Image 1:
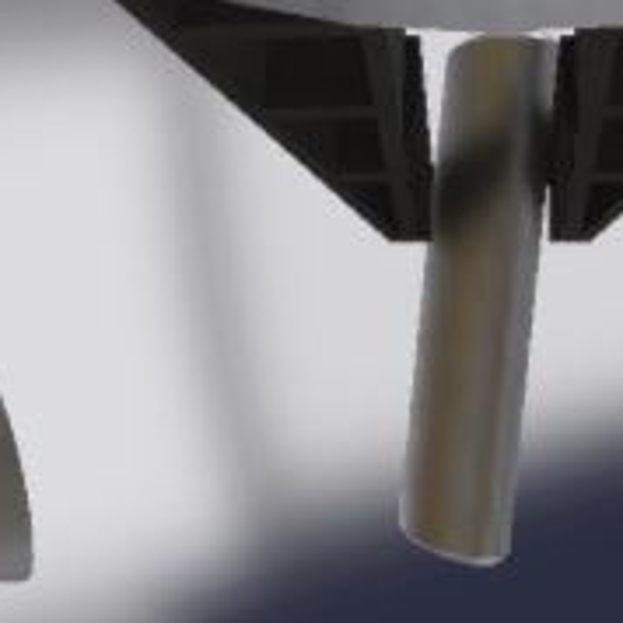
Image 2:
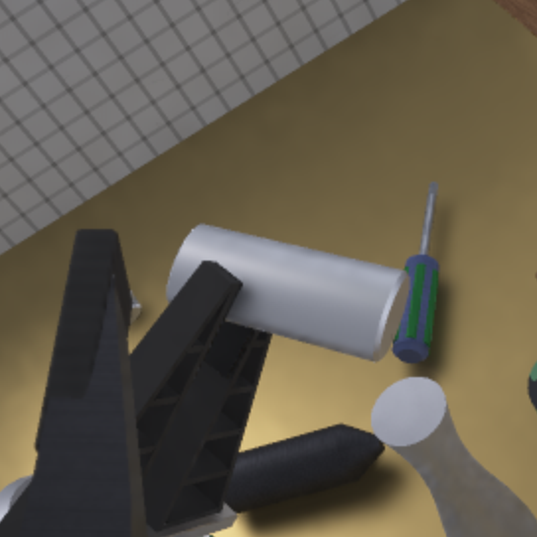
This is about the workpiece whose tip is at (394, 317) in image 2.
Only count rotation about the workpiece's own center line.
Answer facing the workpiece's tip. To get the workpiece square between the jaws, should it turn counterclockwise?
yes

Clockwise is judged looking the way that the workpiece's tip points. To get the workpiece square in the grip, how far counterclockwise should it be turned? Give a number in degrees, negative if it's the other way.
-23.3

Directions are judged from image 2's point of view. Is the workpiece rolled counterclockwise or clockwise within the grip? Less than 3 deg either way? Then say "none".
clockwise

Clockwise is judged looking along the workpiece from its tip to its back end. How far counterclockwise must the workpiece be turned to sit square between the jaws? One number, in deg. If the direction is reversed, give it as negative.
23.3
